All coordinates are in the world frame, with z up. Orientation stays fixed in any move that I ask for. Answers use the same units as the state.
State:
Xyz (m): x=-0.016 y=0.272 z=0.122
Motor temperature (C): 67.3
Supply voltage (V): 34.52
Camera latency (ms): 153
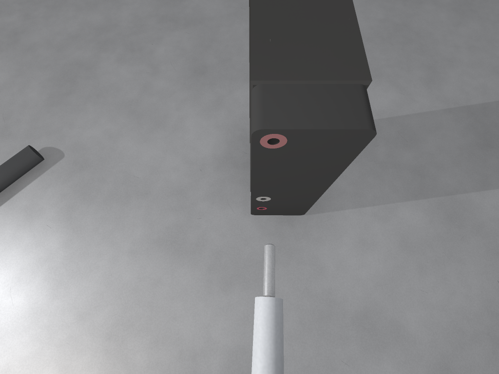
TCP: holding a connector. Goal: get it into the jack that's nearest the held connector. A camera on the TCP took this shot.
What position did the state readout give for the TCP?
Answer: x=-0.016 y=0.272 z=0.122
